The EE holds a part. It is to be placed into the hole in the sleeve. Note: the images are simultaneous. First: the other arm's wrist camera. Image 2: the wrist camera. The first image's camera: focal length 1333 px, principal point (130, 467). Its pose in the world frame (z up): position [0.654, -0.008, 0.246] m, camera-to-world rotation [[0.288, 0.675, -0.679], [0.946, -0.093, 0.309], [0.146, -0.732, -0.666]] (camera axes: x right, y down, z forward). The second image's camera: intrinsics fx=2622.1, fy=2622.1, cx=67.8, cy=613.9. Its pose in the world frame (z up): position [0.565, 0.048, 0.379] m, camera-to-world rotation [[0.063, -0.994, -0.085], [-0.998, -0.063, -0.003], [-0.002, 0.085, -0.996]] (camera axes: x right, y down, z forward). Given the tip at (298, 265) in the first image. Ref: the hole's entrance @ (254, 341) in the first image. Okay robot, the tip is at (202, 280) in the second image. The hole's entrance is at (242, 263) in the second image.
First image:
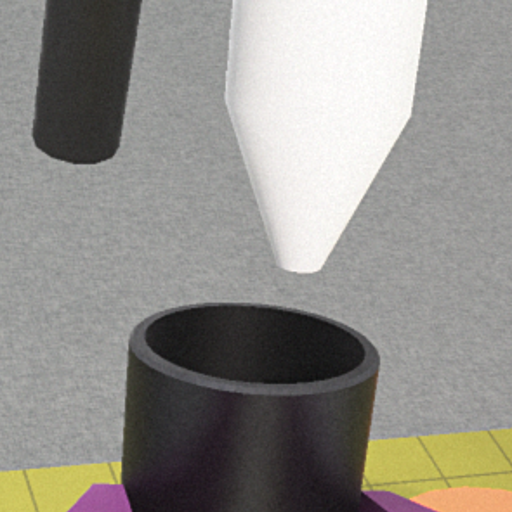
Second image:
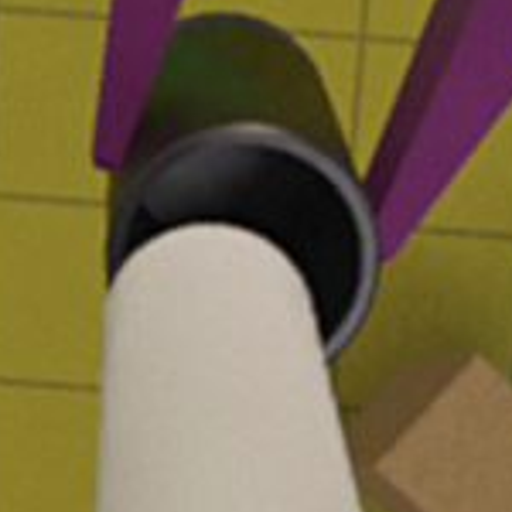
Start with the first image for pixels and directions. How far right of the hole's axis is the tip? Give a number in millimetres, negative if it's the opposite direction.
3
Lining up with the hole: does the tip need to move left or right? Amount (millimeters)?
left, 3 mm
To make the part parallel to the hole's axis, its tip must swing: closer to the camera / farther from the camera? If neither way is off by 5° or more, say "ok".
ok
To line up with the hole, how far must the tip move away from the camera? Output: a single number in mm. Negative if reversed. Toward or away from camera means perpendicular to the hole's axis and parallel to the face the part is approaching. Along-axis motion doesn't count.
-1
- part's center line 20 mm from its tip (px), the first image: (328, 7)
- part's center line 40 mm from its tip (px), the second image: (220, 455)
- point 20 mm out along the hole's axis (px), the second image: (254, 336)
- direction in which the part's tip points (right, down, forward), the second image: [0.02, -0.37, 0.93]
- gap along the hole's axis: 6 mm
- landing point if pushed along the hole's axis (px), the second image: (200, 258)
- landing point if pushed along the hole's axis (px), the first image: (290, 340)
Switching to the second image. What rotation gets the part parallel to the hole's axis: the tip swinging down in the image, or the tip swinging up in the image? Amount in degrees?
0°
